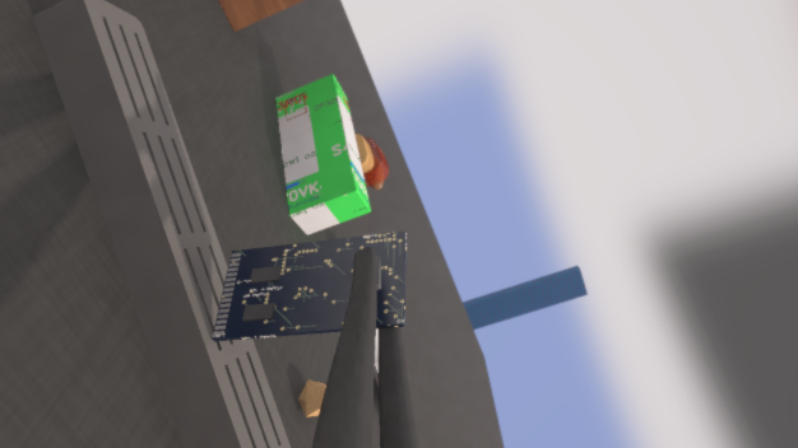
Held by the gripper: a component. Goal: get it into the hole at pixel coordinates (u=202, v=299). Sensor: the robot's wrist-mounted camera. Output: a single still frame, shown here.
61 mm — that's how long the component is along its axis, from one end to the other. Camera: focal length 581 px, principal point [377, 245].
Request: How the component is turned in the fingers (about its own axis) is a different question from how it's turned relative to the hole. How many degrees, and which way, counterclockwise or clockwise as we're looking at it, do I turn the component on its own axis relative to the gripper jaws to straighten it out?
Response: 22 degrees clockwise
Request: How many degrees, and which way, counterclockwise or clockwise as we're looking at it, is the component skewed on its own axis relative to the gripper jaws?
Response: 22 degrees counterclockwise
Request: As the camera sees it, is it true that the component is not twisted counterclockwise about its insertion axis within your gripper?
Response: No
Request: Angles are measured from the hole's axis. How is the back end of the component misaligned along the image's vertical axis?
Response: Tilted down
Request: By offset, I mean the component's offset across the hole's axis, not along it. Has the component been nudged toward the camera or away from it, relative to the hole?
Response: Away from it
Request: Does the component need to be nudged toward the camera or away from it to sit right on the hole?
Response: Toward it
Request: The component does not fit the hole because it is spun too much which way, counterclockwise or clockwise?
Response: clockwise
